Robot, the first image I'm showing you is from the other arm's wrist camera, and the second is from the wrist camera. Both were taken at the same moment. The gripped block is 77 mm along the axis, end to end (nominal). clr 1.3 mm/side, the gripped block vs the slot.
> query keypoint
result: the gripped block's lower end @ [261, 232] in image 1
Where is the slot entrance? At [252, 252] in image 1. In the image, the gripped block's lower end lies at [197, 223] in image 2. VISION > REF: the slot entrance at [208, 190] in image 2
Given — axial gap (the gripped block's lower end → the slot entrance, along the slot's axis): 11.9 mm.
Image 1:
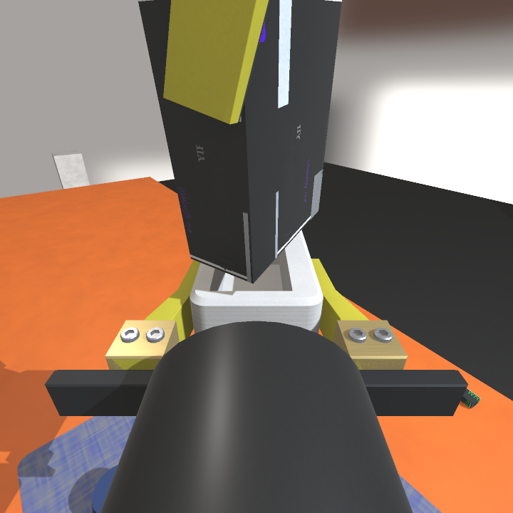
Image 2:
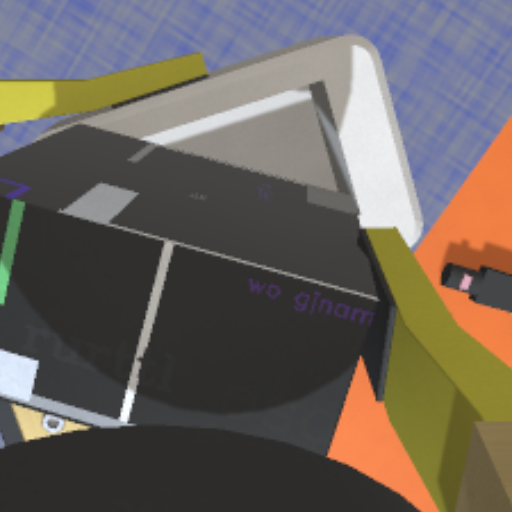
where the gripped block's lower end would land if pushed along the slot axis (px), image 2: [194, 213]
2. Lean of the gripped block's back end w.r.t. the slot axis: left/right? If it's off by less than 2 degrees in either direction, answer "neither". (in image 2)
left
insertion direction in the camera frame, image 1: [0.00, 0.88, 0.48]
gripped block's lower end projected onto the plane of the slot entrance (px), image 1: [261, 257]
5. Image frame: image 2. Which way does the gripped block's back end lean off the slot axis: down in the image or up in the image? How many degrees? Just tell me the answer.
down, 1 degree
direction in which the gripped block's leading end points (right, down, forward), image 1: [0.03, 0.79, 0.61]
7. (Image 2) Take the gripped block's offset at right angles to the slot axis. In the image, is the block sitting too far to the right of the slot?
No
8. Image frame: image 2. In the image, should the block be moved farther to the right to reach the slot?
Yes
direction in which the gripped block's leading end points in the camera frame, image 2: [0.18, -0.24, 0.96]
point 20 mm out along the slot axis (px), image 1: [251, 211]
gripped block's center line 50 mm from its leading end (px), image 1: [258, 104]
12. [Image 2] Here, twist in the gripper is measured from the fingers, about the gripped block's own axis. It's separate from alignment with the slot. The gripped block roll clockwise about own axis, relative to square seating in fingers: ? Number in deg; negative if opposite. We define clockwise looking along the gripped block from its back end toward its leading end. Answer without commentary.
14
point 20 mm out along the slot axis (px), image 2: [214, 205]
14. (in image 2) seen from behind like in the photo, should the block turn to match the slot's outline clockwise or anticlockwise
anticlockwise
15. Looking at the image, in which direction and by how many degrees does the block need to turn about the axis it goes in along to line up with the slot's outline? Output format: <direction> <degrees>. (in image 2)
counterclockwise 32
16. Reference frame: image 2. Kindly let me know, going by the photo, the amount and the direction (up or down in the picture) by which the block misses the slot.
Down, 5 mm
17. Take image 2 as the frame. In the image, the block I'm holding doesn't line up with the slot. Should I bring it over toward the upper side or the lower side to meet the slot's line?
upper
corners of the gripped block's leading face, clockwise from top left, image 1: [190, 259], [266, 198], [318, 211], [253, 284]
